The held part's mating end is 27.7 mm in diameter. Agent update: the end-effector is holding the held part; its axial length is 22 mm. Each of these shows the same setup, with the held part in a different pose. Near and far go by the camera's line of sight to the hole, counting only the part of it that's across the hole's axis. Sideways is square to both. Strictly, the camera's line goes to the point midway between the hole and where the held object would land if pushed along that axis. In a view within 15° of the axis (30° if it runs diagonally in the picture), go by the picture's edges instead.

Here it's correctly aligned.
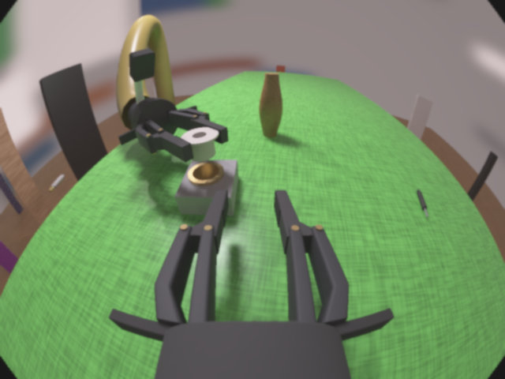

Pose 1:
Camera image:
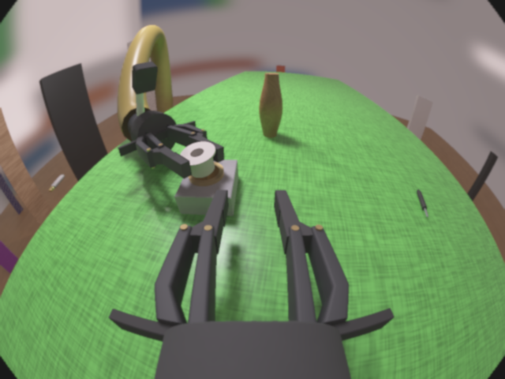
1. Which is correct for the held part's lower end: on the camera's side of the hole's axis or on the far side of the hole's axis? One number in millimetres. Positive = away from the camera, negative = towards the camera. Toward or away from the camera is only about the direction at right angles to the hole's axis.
0
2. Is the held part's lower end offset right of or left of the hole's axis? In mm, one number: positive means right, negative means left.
-3
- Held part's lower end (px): (202, 168)

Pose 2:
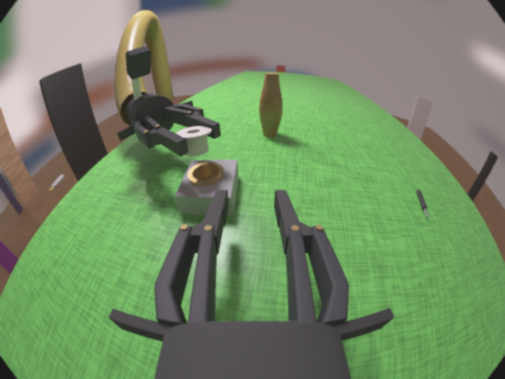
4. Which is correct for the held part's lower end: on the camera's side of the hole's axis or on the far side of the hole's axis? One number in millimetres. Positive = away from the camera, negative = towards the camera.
10
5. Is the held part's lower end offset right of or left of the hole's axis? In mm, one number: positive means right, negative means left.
-6
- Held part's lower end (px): (196, 150)

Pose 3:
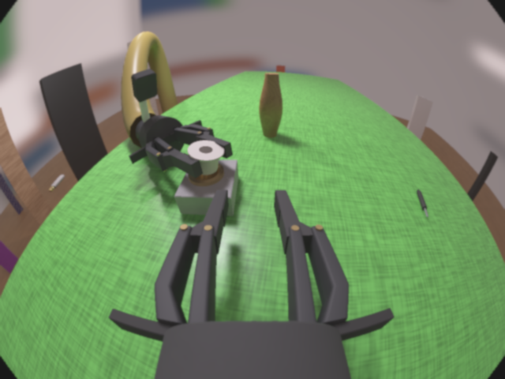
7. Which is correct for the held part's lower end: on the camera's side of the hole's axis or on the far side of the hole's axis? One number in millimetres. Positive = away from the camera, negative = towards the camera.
3
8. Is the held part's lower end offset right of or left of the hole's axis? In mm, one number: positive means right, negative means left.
0
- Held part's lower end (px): (205, 166)

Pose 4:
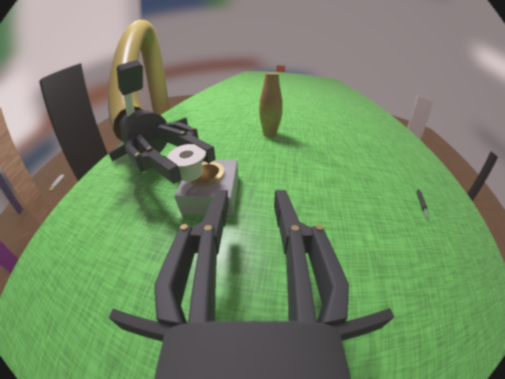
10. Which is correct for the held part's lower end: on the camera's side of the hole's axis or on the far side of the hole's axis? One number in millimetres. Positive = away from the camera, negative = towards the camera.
-9
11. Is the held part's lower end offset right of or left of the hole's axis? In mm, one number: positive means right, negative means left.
-17
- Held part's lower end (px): (189, 172)

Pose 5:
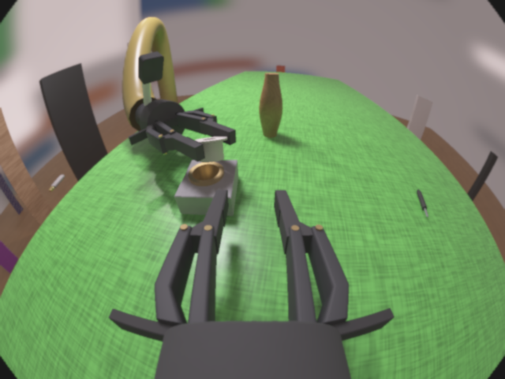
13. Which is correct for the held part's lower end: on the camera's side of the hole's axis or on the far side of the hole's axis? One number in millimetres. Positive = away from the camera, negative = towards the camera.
3
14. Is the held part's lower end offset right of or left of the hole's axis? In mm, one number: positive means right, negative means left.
9
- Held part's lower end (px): (211, 159)

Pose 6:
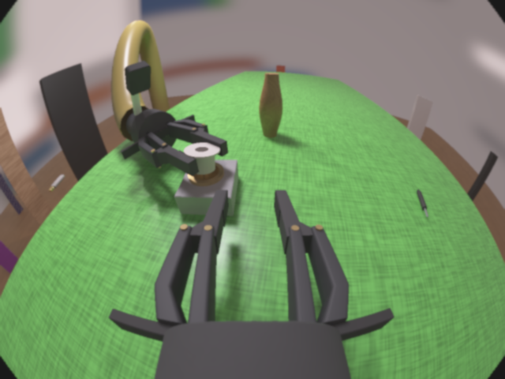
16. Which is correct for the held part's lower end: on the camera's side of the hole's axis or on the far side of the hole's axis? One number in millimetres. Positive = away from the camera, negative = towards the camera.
1
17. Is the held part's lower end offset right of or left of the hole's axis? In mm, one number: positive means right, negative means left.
-3
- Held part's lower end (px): (202, 168)
